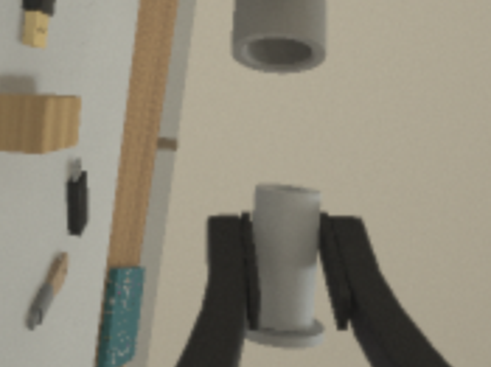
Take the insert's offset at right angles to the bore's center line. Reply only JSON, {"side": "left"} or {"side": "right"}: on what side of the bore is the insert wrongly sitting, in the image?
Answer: {"side": "right"}

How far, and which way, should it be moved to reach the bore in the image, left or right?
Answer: 3.1 mm left

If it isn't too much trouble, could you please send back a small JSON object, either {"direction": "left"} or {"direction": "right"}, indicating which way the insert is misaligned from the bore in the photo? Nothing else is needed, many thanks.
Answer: {"direction": "right"}

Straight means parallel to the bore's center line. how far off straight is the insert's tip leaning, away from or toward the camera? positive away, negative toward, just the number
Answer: -22°

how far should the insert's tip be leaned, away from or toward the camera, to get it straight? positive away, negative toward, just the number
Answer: +22°

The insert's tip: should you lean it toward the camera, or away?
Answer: away

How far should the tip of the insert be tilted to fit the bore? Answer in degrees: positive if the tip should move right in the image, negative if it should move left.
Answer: -3°
